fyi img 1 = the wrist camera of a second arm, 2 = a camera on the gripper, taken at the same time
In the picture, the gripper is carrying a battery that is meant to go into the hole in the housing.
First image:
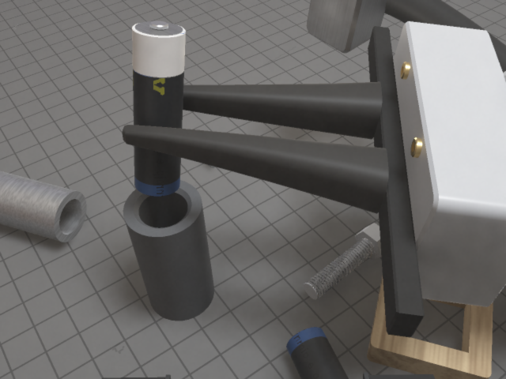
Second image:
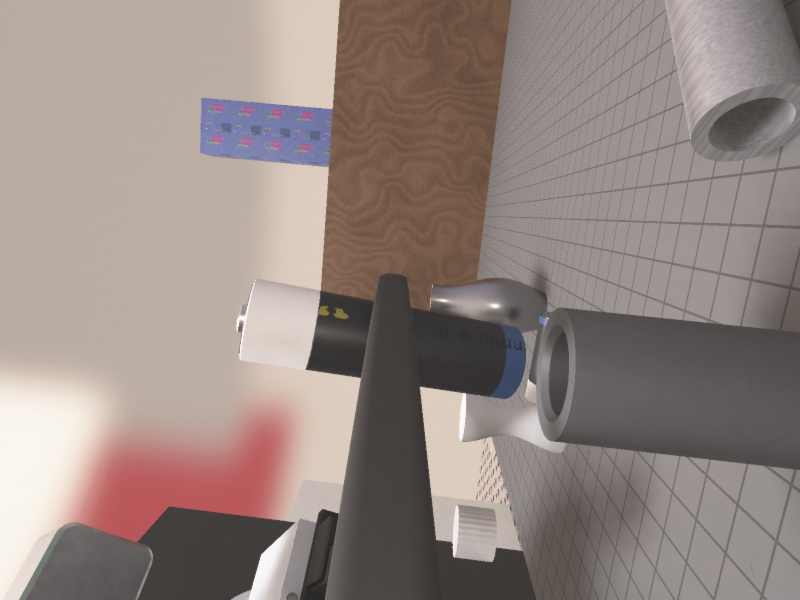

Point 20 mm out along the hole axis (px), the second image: (451, 361)
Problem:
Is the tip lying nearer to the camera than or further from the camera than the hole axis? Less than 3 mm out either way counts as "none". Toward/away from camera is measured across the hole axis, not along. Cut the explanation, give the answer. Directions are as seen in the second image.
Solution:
none
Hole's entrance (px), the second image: (553, 373)
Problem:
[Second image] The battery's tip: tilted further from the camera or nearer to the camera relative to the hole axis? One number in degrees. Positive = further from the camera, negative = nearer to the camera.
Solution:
+16
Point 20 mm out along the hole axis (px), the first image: (152, 162)
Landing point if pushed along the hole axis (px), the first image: (161, 203)
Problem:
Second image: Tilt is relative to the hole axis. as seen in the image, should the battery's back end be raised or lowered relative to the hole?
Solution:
it should be lowered.
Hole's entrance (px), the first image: (162, 206)
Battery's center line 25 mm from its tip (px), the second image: (386, 342)
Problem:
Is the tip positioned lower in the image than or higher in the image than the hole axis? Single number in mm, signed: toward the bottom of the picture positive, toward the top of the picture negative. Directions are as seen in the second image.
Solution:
-1.1
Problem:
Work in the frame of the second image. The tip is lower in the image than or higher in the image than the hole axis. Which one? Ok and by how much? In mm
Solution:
1.1 mm higher
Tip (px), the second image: (508, 362)
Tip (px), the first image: (157, 185)
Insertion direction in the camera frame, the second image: [0.99, 0.10, -0.04]
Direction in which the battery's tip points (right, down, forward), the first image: [-0.10, 0.85, 0.52]
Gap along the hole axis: 8.9 mm
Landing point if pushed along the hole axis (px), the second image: (554, 367)
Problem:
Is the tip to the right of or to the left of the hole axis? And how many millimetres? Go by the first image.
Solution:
0.2 mm left
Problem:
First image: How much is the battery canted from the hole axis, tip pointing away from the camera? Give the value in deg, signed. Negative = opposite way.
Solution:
-12
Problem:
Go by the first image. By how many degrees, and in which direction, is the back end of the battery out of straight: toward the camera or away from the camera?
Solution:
12°, away from the camera
